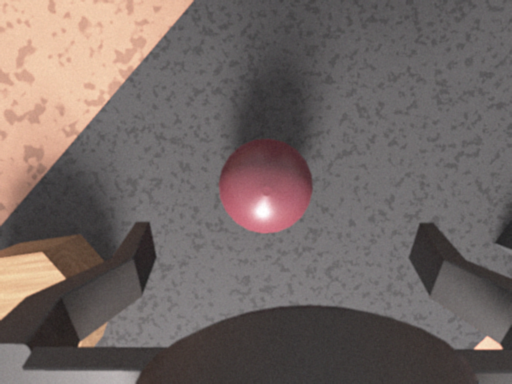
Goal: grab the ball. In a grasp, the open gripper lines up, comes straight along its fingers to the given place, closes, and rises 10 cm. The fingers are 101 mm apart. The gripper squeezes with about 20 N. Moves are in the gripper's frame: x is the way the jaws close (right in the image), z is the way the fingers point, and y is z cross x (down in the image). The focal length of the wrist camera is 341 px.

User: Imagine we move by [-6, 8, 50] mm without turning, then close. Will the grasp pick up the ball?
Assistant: Yes.

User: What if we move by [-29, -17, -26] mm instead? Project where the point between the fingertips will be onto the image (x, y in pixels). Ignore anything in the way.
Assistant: [193, 254]

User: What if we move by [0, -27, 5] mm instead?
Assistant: [285, 173]

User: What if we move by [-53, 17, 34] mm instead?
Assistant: [172, 222]

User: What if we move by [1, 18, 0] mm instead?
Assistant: [284, 274]

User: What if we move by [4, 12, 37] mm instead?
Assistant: [286, 211]

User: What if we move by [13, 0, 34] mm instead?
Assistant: [306, 194]

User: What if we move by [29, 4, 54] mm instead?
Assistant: [331, 180]

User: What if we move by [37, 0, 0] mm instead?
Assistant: [379, 241]
